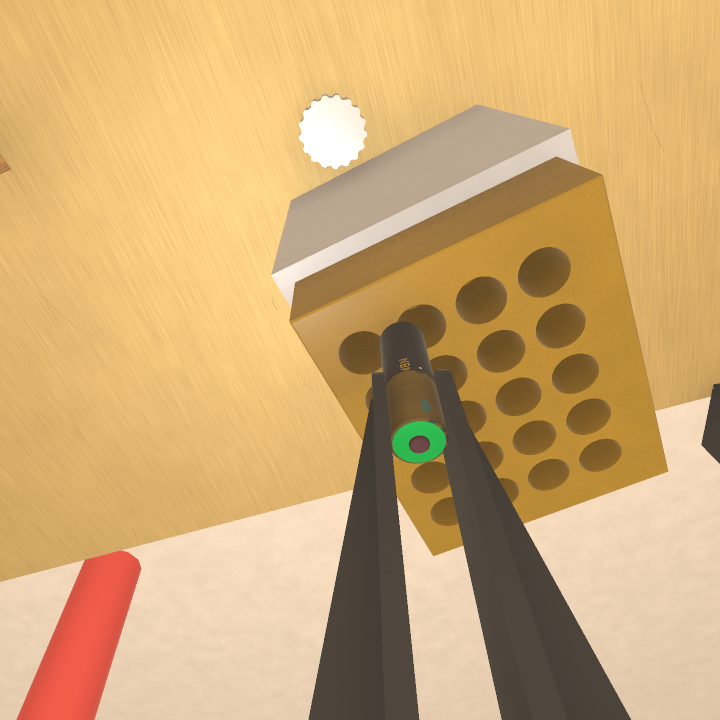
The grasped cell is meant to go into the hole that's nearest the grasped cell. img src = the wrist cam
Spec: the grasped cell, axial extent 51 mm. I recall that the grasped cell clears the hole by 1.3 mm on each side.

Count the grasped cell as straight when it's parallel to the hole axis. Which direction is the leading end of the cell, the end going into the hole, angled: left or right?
right
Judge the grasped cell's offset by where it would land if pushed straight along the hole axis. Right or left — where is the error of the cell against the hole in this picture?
Left
